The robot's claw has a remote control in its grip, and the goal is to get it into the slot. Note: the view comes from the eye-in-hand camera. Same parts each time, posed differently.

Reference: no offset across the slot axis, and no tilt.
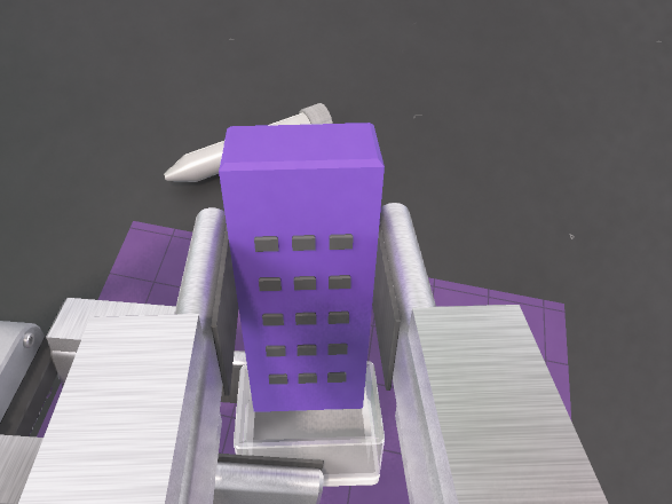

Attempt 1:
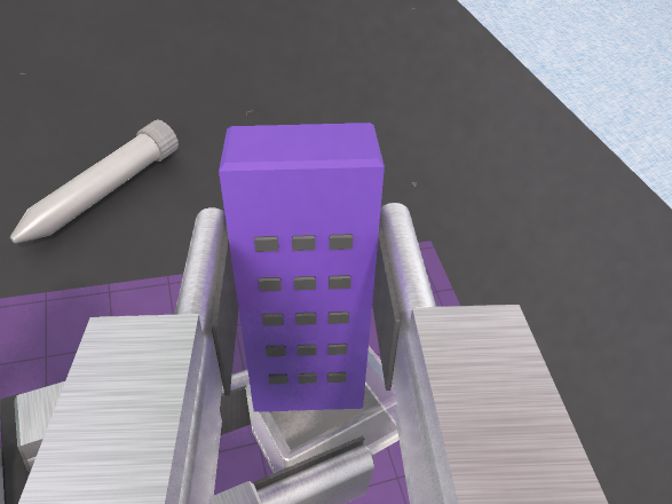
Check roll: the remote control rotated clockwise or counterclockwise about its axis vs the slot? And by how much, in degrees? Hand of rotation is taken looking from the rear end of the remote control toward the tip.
clockwise, 27.6 degrees
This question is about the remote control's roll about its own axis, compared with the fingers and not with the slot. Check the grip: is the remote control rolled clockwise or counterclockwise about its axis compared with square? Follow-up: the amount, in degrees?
0.0 degrees
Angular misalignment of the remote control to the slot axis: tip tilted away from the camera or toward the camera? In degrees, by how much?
0.0 degrees
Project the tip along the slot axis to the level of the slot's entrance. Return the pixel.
[308, 402]

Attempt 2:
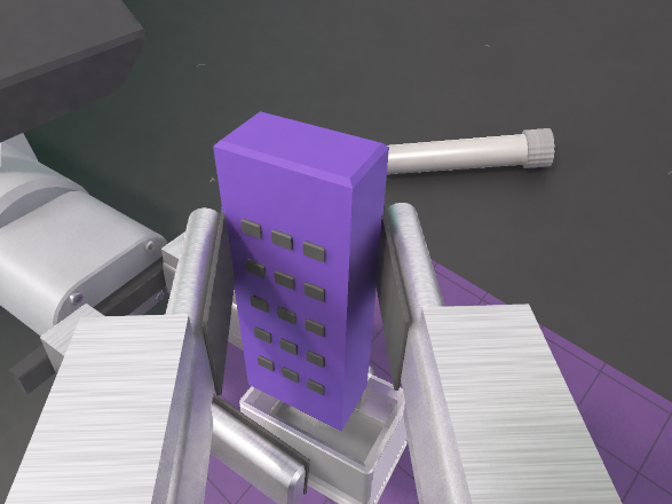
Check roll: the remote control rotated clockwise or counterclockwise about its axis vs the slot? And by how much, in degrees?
counterclockwise, 2.0 degrees
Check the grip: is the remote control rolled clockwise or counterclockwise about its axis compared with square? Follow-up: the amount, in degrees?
clockwise, 31.2 degrees
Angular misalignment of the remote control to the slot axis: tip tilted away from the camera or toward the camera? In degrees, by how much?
away, 2.0 degrees
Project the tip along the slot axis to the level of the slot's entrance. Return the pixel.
[307, 389]

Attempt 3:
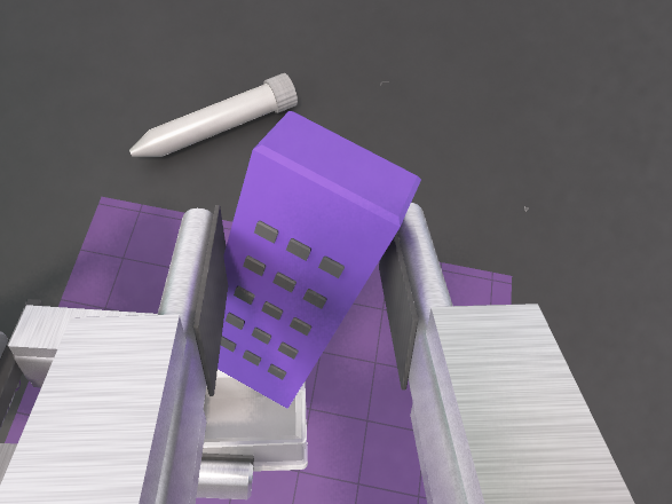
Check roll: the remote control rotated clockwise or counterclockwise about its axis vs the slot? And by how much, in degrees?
clockwise, 25.4 degrees
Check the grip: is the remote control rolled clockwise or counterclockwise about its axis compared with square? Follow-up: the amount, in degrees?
clockwise, 25.2 degrees
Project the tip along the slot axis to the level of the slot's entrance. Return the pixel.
[261, 403]

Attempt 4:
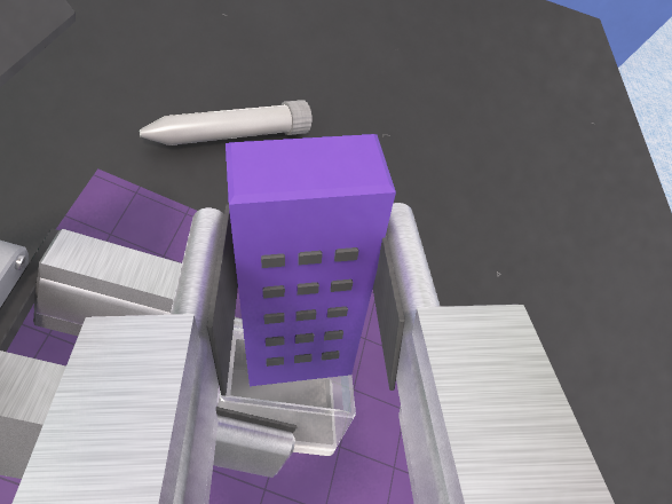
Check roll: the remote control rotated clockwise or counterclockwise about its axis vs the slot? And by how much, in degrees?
counterclockwise, 8.0 degrees
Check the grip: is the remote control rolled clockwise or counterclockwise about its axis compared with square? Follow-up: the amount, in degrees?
counterclockwise, 6.1 degrees
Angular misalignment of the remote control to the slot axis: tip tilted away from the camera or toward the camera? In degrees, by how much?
away, 14.8 degrees
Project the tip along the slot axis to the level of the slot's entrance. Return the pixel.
[289, 376]

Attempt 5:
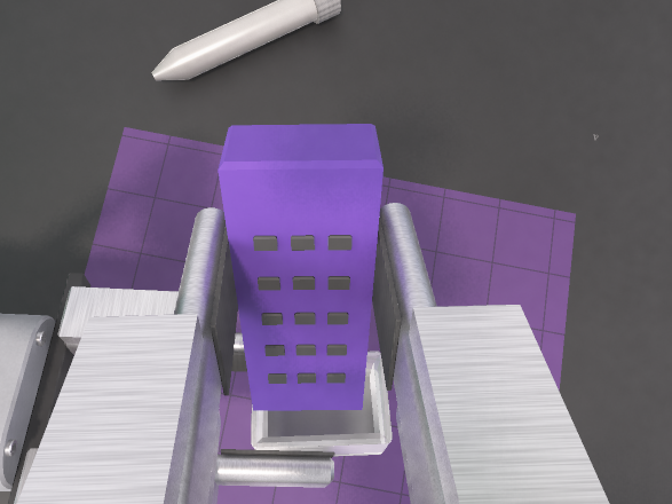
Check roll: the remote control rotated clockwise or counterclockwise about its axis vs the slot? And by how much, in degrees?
clockwise, 1.6 degrees
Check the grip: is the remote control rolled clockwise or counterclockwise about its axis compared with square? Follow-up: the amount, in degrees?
clockwise, 1.6 degrees
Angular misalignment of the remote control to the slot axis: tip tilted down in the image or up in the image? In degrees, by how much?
down, 20.8 degrees
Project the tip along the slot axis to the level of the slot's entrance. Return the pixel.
[308, 398]

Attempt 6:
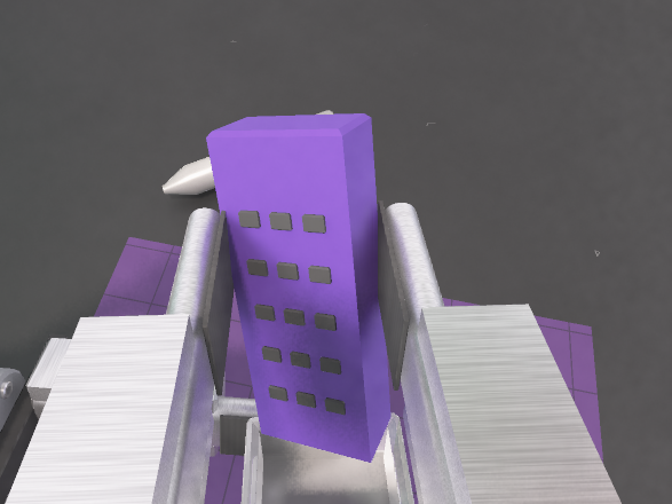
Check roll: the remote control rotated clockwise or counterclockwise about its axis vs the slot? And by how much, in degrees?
clockwise, 25.5 degrees
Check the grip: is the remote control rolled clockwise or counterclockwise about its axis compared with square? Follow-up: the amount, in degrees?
clockwise, 26.3 degrees
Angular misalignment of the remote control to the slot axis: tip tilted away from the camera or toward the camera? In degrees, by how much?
toward, 16.8 degrees
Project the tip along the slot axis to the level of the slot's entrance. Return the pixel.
[326, 438]
